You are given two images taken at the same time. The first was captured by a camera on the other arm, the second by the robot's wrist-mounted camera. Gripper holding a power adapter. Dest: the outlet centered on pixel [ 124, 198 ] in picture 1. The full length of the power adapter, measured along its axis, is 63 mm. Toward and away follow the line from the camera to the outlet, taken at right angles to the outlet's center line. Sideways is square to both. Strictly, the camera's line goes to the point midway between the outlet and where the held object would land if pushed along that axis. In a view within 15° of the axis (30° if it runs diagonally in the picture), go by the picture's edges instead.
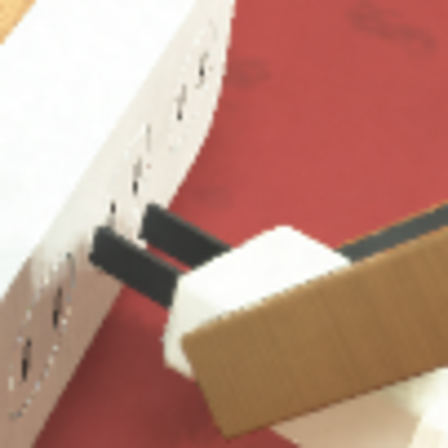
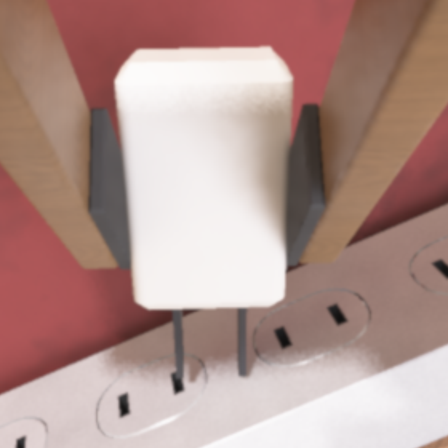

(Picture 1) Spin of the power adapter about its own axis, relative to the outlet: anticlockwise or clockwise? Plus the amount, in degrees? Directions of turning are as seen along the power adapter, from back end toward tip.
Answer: 9.1° clockwise

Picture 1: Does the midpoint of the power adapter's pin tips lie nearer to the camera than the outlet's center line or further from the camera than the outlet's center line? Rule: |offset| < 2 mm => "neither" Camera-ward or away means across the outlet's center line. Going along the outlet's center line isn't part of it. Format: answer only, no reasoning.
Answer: Nearer

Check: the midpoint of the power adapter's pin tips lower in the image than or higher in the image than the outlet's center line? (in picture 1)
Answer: Lower

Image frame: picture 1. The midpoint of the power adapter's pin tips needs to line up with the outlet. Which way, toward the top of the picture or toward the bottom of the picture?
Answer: Up

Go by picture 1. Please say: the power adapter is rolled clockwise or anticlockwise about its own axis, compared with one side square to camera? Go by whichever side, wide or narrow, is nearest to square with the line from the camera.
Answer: Anticlockwise

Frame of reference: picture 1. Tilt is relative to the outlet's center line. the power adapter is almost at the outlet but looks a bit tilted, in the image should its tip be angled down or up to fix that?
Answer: its tip should be angled down.

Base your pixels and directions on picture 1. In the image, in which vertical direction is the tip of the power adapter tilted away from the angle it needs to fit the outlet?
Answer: Up

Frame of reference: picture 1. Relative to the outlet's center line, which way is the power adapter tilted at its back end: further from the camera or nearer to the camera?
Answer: Nearer

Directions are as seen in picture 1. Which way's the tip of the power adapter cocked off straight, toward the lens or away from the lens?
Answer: Away
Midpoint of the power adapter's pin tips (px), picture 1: (118, 230)
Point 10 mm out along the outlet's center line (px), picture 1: (183, 215)
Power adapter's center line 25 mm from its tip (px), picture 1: (249, 306)
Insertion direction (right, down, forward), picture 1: [-0.95, -0.26, 0.18]
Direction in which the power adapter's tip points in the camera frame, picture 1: [-0.79, -0.44, 0.43]
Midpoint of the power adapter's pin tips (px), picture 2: (211, 369)
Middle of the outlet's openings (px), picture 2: (150, 393)
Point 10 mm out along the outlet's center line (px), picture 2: (131, 361)
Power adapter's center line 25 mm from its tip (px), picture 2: (208, 263)
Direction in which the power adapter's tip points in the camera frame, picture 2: [0.02, 0.87, 0.49]
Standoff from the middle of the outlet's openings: 3.6 mm
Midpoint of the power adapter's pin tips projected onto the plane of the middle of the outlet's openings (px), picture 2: (217, 381)
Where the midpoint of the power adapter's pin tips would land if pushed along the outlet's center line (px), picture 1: (96, 223)
